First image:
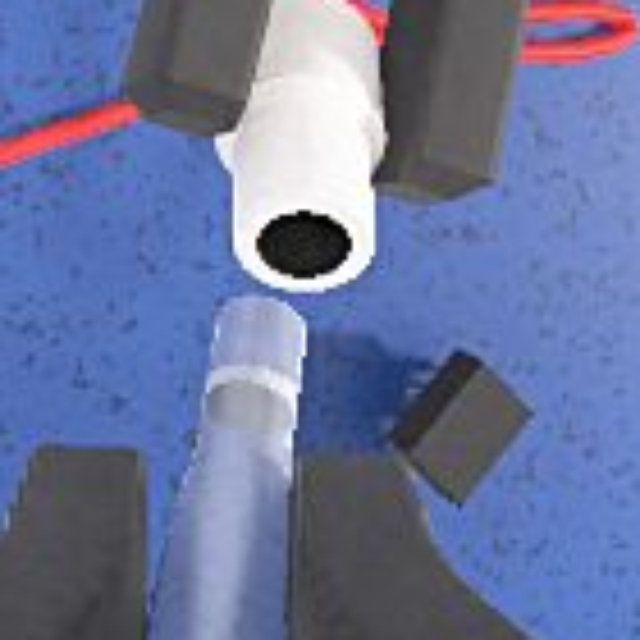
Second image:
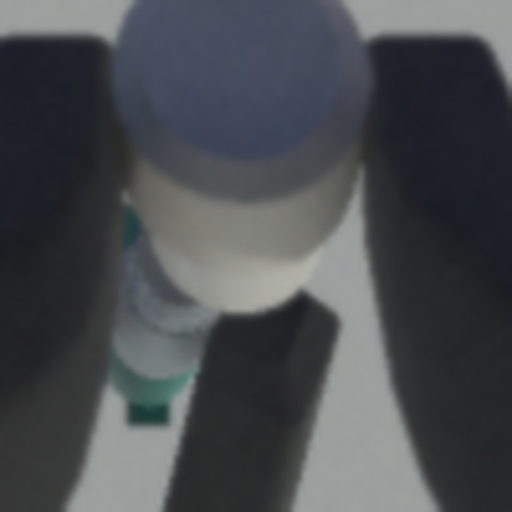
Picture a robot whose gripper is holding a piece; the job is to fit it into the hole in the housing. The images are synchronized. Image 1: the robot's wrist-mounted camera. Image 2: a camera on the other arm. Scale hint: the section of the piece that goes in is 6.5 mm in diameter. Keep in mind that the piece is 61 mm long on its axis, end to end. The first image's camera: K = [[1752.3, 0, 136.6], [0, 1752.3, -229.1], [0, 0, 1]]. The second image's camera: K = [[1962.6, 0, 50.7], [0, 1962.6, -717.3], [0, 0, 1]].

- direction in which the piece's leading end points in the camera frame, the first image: [0.18, -0.63, 0.76]
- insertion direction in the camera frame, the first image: [0.05, -0.53, 0.85]
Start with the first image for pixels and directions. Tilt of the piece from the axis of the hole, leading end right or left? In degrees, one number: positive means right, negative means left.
8
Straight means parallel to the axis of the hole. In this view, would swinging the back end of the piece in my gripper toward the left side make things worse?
Yes
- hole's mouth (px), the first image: (303, 245)
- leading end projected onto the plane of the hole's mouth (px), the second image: (183, 208)
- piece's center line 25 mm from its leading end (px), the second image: (164, 305)
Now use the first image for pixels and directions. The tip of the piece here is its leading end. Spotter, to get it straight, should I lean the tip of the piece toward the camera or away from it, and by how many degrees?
Away from the camera, 7°
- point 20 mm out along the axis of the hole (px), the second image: (234, 323)
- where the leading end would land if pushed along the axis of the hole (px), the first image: (261, 237)
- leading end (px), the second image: (185, 252)
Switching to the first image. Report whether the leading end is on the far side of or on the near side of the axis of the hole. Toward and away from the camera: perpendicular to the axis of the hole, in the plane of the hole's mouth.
near side
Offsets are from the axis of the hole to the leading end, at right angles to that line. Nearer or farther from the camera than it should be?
nearer
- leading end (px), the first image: (262, 320)
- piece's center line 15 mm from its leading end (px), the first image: (233, 515)
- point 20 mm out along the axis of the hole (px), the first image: (311, 470)
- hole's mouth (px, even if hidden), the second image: (236, 219)
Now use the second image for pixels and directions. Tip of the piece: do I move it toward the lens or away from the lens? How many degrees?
Away from the lens, 10°
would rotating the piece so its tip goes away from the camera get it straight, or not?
yes
